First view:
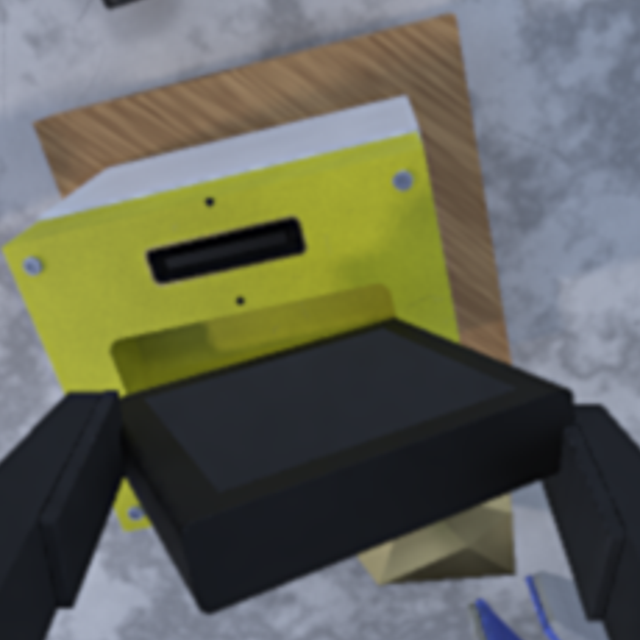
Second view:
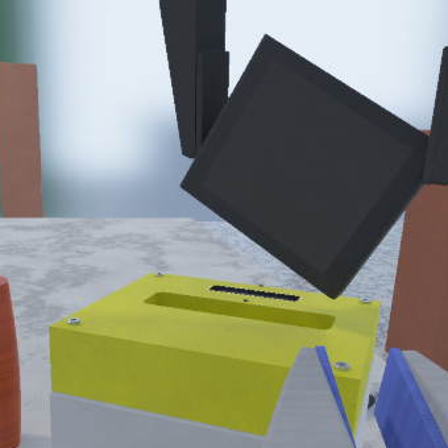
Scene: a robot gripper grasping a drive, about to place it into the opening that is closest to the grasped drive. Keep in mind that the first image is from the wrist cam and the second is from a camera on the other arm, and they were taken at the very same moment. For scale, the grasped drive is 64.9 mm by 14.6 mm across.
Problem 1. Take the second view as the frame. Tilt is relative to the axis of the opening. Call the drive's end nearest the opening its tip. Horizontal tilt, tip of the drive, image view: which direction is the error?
Left
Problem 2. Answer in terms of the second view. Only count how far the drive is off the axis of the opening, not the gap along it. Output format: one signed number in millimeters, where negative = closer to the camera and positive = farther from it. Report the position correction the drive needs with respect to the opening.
1.3
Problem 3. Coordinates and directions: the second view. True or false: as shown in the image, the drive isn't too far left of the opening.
True
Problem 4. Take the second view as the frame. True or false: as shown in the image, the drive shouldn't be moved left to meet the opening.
False
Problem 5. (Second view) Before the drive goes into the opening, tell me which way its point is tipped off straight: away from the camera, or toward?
Away
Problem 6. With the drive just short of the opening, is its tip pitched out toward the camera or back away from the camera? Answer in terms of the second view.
Back away from the camera
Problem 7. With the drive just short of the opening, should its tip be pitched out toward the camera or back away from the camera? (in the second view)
Out toward the camera
